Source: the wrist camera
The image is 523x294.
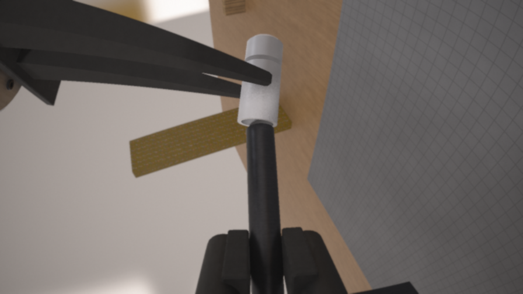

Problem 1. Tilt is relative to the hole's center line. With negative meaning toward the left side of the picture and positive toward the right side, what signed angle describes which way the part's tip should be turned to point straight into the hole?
+7°
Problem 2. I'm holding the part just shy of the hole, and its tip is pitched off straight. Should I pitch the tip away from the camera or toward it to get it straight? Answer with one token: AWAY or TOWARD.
TOWARD
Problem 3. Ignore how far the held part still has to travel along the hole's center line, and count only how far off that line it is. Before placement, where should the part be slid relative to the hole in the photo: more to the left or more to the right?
It should be slid more to the left.
